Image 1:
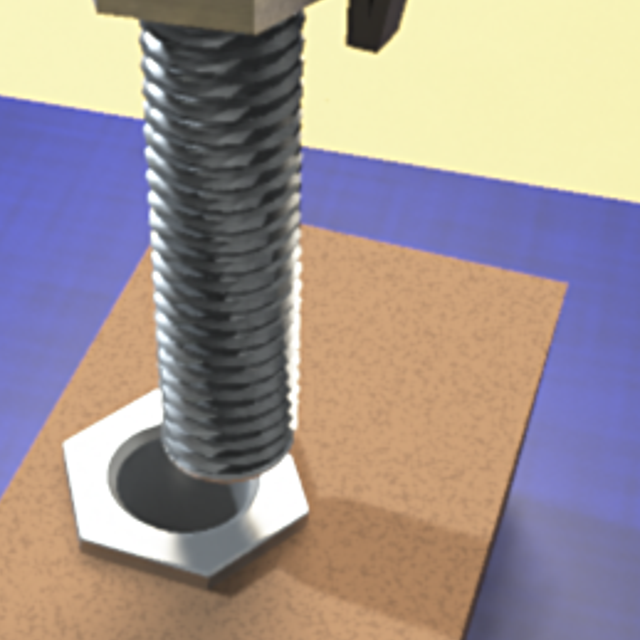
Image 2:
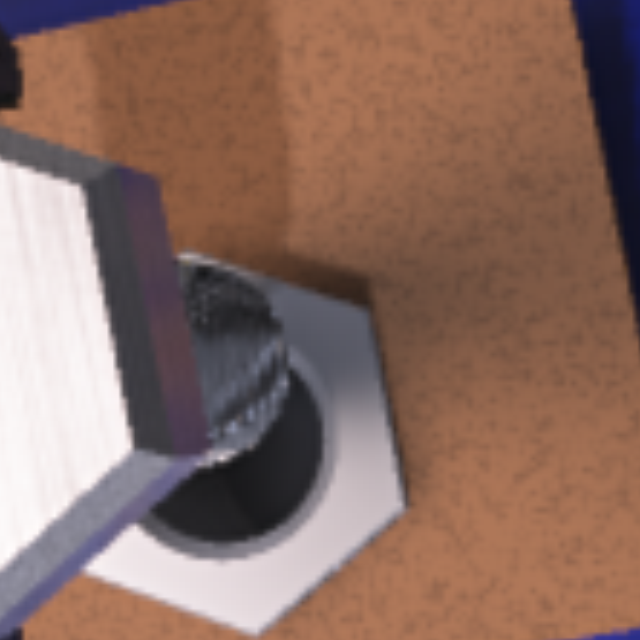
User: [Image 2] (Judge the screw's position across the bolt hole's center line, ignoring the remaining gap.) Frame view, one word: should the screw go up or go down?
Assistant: down
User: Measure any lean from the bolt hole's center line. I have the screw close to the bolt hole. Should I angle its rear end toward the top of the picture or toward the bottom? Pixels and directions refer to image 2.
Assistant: Top
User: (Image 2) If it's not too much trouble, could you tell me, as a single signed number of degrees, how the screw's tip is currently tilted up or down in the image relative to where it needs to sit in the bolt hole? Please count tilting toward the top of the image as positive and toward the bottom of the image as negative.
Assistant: +4°
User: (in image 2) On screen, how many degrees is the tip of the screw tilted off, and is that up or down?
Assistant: 4°, up
